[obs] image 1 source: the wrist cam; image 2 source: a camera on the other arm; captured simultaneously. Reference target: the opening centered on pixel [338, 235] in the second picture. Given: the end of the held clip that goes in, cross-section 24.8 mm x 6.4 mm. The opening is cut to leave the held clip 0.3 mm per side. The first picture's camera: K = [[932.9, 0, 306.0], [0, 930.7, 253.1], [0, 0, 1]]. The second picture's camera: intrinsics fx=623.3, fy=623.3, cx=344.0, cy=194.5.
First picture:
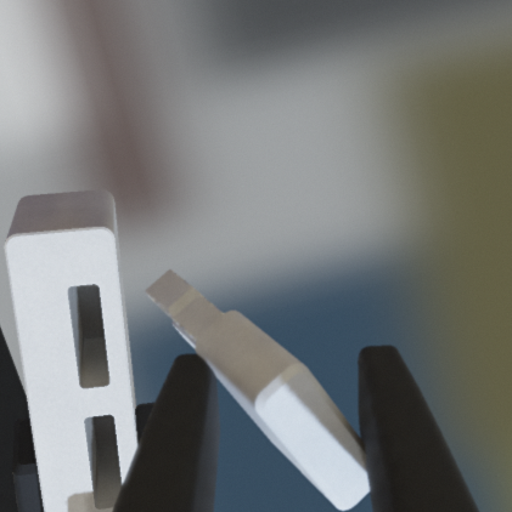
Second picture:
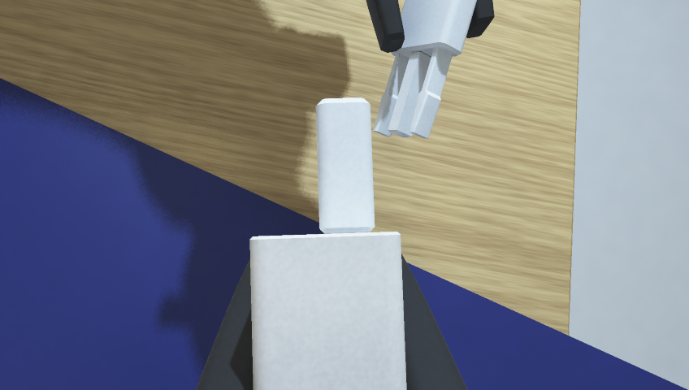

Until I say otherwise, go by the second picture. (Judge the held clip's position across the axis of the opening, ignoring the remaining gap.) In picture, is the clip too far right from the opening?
Yes
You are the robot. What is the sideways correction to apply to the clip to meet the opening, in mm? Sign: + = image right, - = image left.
-19.9 mm
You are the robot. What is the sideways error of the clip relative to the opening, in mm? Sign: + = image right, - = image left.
+19.9 mm
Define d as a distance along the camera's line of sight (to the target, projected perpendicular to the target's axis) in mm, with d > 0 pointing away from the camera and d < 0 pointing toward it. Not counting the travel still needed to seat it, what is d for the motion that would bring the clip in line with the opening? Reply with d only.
-17.6
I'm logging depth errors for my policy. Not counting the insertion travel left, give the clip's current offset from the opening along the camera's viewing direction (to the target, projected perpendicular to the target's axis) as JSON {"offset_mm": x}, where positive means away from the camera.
{"offset_mm": 17.6}
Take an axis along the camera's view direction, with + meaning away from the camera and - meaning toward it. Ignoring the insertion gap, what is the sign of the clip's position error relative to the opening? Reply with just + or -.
+
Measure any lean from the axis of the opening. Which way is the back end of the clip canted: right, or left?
It's canted right.
